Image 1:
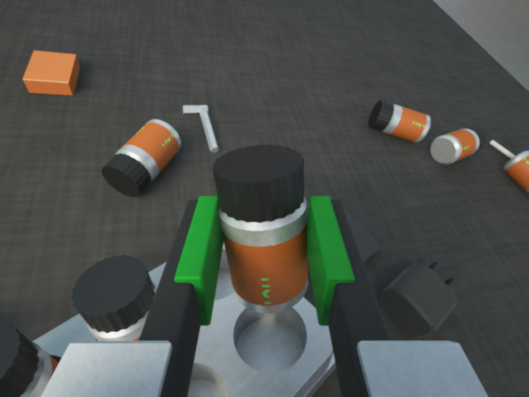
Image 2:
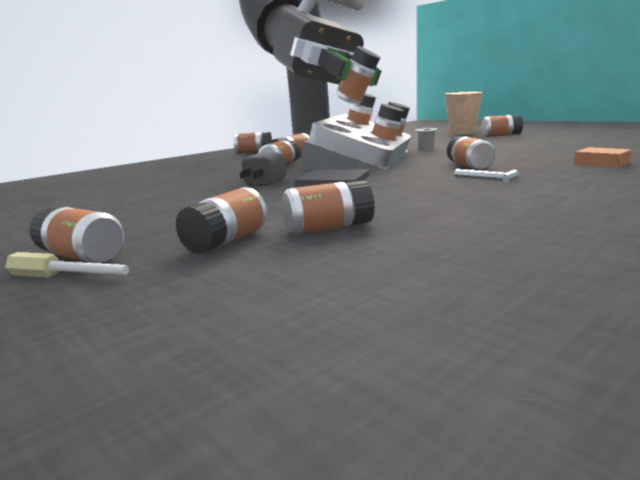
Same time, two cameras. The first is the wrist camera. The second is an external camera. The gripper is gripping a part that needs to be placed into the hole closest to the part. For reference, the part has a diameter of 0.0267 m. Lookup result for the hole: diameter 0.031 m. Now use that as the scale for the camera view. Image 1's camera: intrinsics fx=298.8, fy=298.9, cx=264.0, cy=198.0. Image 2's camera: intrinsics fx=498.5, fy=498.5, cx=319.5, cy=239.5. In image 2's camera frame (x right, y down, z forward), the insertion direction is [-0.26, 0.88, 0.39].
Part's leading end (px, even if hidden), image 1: [270, 285]
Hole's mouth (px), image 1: [270, 332]
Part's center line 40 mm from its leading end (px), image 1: [260, 189]
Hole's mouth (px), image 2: [337, 128]
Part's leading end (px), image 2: [347, 99]
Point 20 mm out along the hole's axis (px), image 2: [342, 108]
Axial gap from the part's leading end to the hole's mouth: 30 mm
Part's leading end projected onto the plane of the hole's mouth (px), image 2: [338, 128]
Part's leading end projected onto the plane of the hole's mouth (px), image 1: [269, 326]

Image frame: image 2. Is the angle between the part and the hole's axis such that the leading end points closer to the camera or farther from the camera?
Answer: Farther

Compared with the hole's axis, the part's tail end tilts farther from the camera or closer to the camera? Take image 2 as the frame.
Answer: Closer

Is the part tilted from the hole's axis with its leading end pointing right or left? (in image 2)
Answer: Left

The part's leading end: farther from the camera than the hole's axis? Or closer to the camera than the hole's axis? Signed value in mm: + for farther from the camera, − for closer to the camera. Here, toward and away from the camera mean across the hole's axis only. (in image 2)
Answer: -2

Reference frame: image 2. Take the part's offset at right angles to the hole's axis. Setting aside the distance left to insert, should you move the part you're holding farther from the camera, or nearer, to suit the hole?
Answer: Farther
